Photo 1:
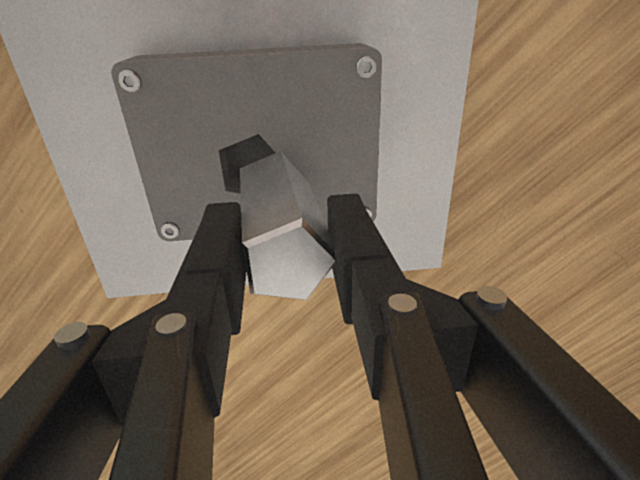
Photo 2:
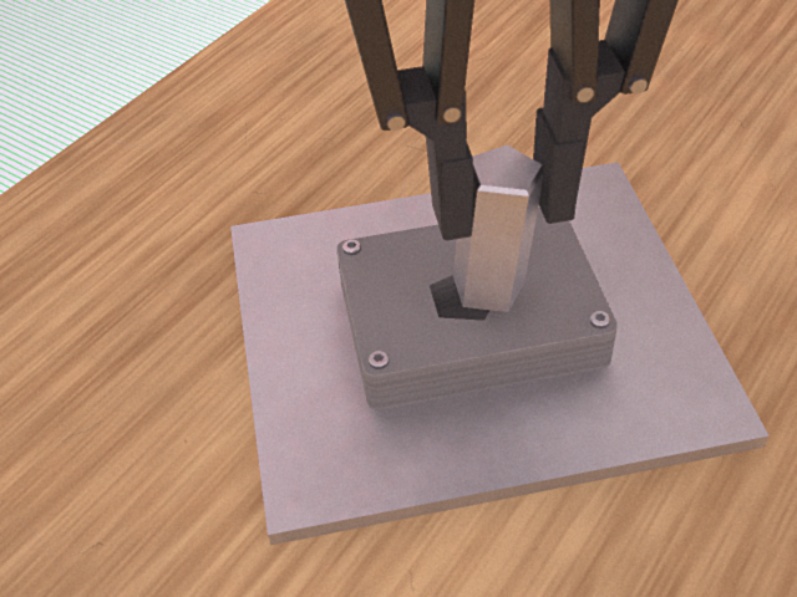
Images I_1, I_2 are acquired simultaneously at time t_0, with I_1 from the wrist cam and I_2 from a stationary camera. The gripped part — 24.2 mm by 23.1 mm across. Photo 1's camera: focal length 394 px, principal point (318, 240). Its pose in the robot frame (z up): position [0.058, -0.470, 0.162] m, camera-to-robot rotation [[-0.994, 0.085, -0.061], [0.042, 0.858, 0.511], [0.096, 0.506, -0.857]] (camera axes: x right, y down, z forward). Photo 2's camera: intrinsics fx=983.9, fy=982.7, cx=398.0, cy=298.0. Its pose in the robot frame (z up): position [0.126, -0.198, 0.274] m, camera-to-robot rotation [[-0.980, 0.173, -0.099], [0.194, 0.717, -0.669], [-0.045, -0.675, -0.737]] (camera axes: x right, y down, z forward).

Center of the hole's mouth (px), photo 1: (251, 169)
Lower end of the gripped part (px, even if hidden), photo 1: (272, 184)
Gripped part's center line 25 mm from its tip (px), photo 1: (278, 216)
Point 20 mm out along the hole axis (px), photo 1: (248, 191)
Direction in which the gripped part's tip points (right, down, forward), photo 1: [-0.18, -0.50, 0.85]
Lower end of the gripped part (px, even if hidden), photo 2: (487, 289)
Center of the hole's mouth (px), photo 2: (463, 295)
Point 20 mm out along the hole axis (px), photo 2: (464, 254)
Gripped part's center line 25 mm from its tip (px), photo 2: (495, 235)
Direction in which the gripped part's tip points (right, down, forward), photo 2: [-0.04, 0.69, 0.73]
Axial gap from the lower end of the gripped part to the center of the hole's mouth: 6 mm
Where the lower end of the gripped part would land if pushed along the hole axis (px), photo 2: (486, 301)
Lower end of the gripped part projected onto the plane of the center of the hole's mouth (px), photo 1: (272, 178)

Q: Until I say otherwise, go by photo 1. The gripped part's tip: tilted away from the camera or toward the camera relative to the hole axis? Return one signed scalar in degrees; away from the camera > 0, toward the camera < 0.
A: 1

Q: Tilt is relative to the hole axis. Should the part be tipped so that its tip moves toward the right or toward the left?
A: Its tip should move toward the right.

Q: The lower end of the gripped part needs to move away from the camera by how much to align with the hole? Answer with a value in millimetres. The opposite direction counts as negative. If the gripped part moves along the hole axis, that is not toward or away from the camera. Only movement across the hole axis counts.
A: -3

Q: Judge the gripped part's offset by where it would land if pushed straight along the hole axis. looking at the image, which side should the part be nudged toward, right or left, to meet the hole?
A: left

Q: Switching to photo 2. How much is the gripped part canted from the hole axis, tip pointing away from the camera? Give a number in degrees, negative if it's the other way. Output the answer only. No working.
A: -1

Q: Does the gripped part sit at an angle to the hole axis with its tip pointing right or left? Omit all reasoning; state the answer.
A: Left

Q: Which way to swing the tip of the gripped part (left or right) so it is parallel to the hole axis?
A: Right
